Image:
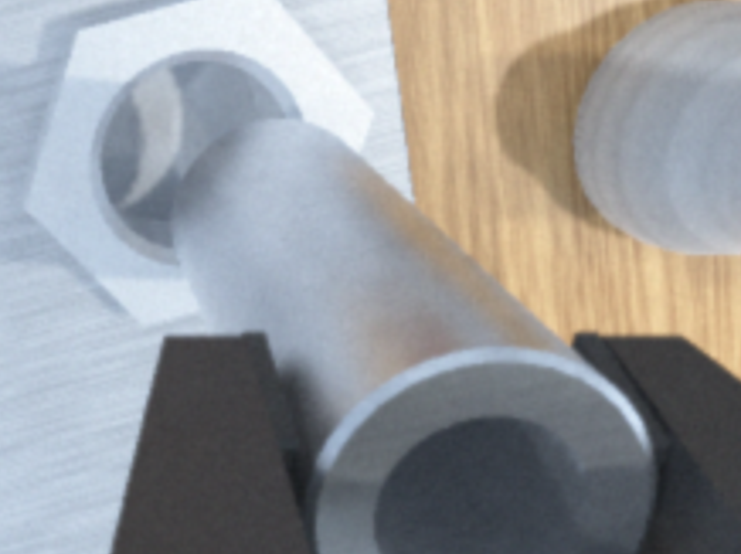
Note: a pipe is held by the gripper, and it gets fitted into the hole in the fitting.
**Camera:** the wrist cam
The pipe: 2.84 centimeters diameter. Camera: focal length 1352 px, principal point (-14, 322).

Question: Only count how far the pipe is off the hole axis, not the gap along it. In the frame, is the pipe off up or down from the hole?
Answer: down

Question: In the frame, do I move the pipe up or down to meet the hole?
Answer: up

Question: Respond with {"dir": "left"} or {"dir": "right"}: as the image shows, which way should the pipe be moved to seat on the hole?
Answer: {"dir": "left"}

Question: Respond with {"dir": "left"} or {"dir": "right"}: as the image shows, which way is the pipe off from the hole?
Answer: {"dir": "right"}
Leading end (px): (273, 219)
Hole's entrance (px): (199, 160)
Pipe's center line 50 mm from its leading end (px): (368, 354)
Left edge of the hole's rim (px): (103, 163)
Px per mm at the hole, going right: 6.7
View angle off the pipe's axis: 20°
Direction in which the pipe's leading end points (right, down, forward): [0.00, -0.35, 0.94]
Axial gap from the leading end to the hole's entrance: 13 mm
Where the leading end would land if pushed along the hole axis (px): (246, 194)
